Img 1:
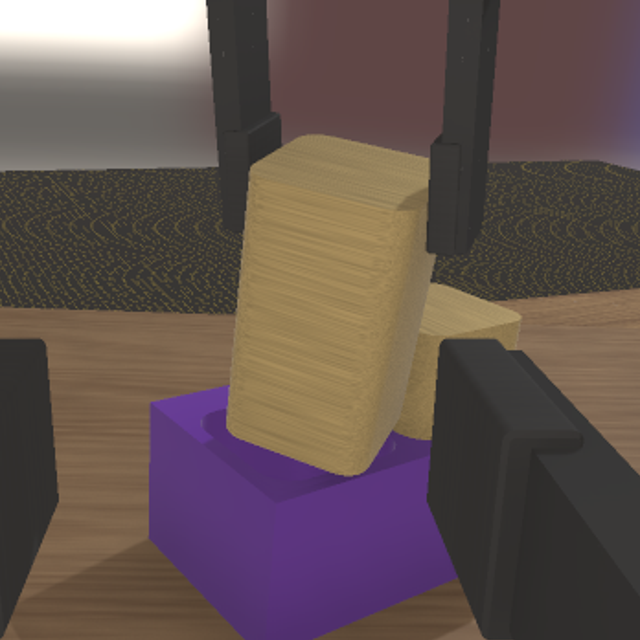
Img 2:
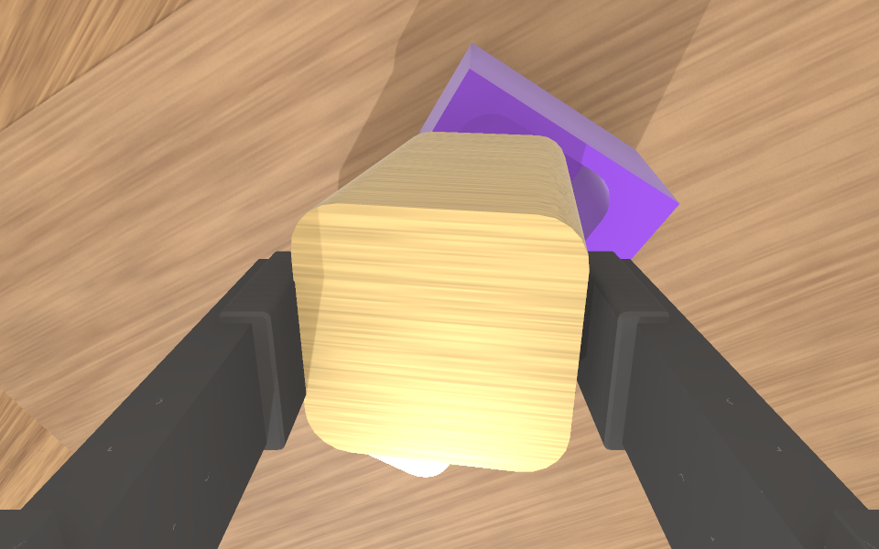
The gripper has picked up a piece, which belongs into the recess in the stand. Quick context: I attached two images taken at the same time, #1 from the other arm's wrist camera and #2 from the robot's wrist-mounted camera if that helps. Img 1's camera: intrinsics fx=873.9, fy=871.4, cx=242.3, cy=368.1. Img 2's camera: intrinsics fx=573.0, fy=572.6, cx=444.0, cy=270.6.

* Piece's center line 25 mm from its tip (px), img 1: [326, 347]
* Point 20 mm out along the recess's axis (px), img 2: [507, 246]
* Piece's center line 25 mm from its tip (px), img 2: [471, 241]
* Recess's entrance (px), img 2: [504, 216]
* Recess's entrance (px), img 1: [296, 432]
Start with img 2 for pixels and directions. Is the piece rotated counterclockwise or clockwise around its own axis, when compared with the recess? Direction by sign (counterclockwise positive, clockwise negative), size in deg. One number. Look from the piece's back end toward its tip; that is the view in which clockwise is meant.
31
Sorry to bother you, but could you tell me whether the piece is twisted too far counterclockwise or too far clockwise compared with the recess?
Counterclockwise
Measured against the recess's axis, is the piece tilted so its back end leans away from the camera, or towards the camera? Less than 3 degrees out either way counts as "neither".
Towards
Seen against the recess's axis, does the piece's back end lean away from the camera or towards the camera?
Towards
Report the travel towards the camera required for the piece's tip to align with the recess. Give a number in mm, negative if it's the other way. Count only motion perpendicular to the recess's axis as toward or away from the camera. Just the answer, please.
-5
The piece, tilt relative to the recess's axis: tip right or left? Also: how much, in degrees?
5 degrees right
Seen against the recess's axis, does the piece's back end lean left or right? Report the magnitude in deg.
5 degrees left
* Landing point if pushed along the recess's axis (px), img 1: [312, 443]
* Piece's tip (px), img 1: [315, 417]
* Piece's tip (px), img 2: [480, 213]
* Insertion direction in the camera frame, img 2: [0.05, -0.48, 0.88]
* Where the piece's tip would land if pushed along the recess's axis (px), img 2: [480, 201]
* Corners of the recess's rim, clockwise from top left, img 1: [187, 417], [311, 388], [410, 448], [278, 487]
